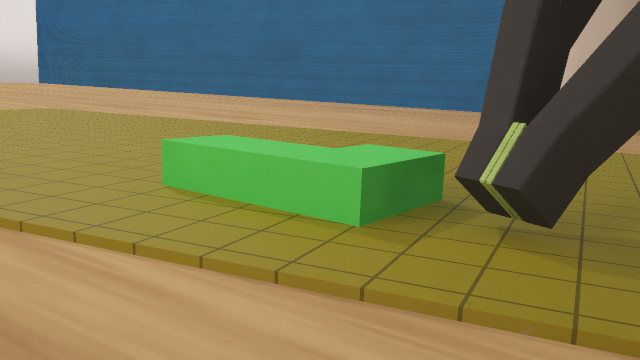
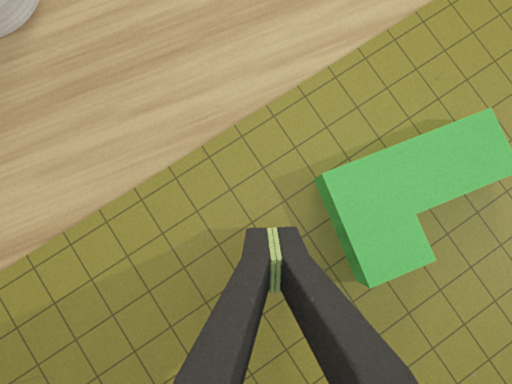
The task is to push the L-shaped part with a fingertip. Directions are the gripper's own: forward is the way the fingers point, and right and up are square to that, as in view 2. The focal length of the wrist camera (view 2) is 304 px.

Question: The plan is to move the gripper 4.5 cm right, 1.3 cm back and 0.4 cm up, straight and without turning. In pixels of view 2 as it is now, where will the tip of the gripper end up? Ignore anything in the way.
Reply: (399, 255)

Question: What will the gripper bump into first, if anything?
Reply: The L-shaped part

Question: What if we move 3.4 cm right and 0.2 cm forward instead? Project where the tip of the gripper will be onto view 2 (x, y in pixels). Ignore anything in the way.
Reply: (353, 238)
